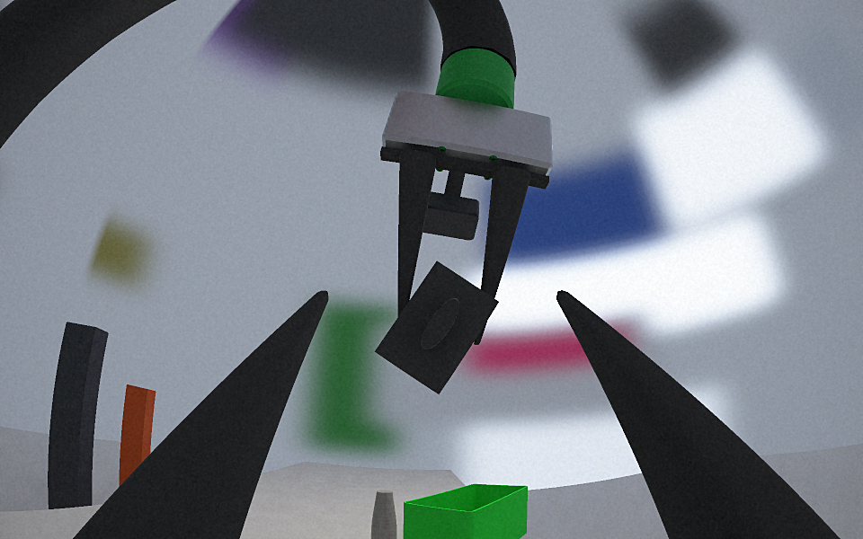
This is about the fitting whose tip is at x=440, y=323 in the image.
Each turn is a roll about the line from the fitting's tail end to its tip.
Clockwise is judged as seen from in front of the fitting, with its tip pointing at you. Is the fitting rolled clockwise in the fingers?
Yes
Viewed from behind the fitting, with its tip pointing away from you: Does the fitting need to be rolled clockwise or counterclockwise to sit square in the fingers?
Clockwise
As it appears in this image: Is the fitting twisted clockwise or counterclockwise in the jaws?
Clockwise
